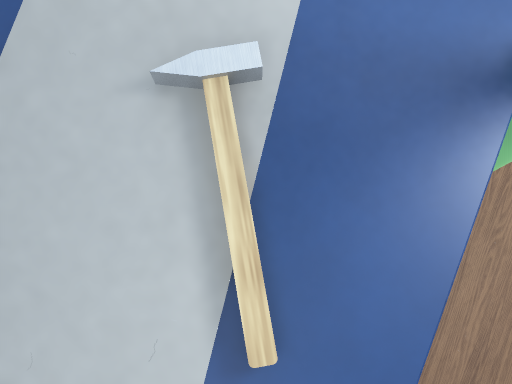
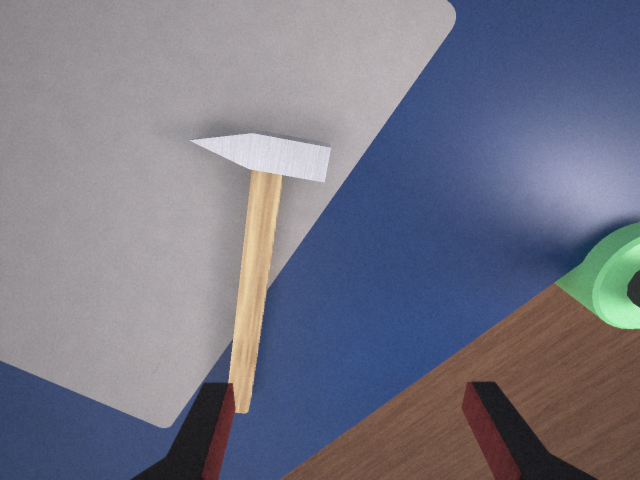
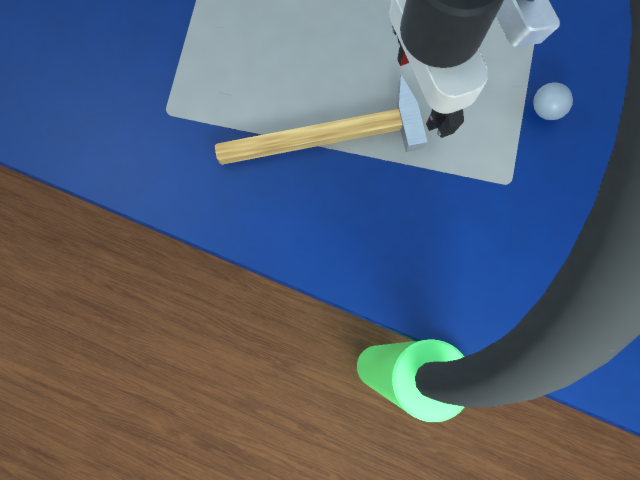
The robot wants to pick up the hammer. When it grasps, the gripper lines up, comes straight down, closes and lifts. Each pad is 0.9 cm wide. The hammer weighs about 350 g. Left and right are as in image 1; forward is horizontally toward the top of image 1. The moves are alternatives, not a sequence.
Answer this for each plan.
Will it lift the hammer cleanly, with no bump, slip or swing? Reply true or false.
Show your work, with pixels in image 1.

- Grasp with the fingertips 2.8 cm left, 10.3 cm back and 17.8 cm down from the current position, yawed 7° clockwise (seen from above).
Open fingertips: (200, 223) and (275, 206)
Their height above the table: 1.0 cm
Way in: clear.
The fingers overlap it by 0.8 cm from their tips.
Width at the pads: 2.0 cm
Once gripped, the pads press on it head-on.
Weight: about 350 g
Center of mass: (219, 87), 10.8 cm horizontally from the middle of where it's gripped
That's more twist than the pads can resist.
Answer: false

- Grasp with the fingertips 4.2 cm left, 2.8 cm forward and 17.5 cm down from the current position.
Open fingertips: (187, 71) and (255, 49)
Their height above the table: 1.3 cm
Way in: a finger hits the hammer at (257, 47).
Answer: false

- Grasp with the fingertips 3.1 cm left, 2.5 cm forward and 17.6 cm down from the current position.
Open fingertips: (200, 75) and (268, 53)
Their height above the table: 1.2 cm
Way in: a finger hits the hammer at (200, 73).
Answer: false

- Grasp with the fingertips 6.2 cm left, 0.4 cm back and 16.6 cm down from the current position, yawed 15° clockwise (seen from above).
Open fingertips: (157, 93) and (232, 88)
Their height above the table: 2.2 cm
Way in: clear.
Between the pads: nothing. They close 0.4 cm short of it.
Answer: false
